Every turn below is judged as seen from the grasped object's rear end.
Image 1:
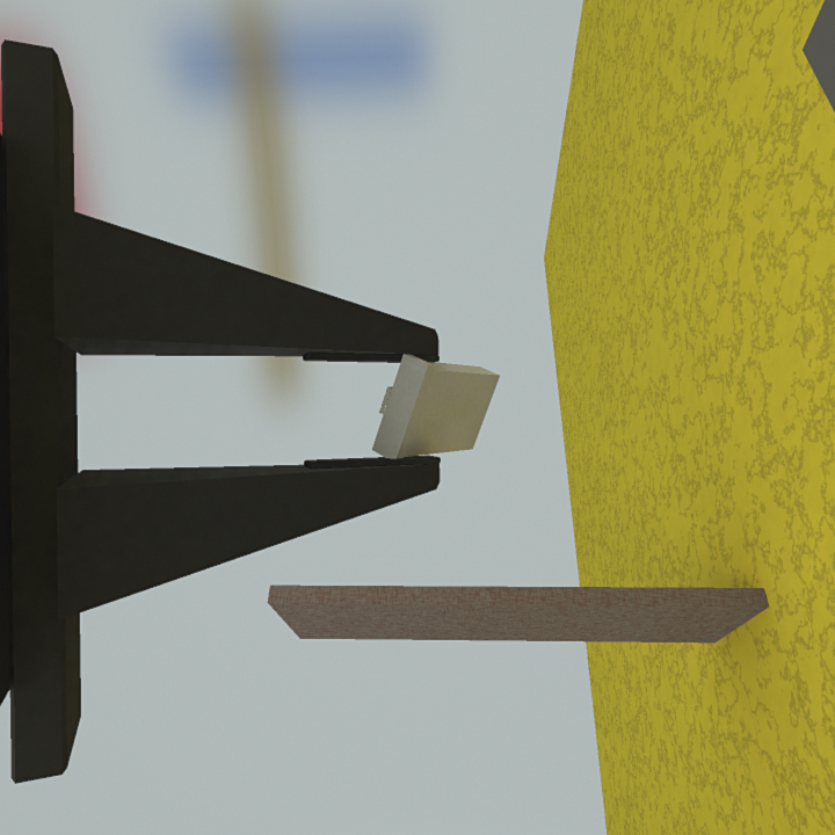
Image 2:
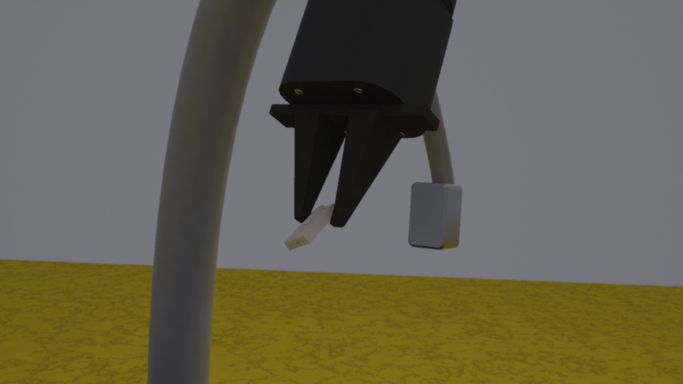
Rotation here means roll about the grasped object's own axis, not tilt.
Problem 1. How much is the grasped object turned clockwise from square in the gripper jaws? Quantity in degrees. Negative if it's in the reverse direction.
23

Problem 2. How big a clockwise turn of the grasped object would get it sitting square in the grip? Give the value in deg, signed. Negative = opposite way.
-23
